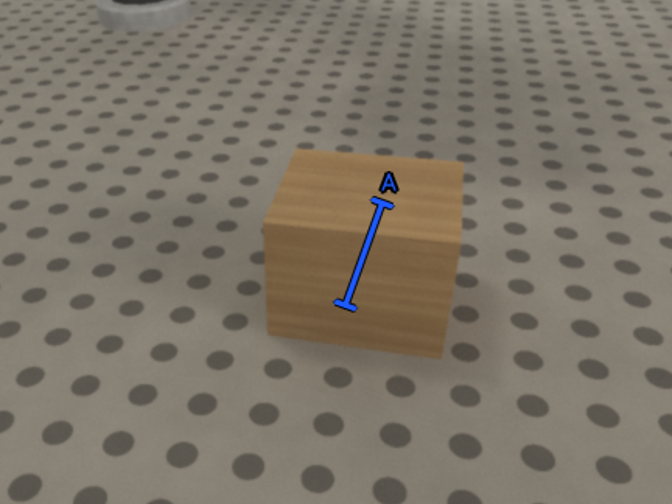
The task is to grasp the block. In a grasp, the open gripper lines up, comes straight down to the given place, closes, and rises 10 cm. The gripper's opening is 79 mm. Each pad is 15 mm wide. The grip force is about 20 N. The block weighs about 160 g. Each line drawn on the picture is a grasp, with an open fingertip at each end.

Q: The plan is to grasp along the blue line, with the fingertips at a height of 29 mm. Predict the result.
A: It's held firmly, and lifts cleanly.
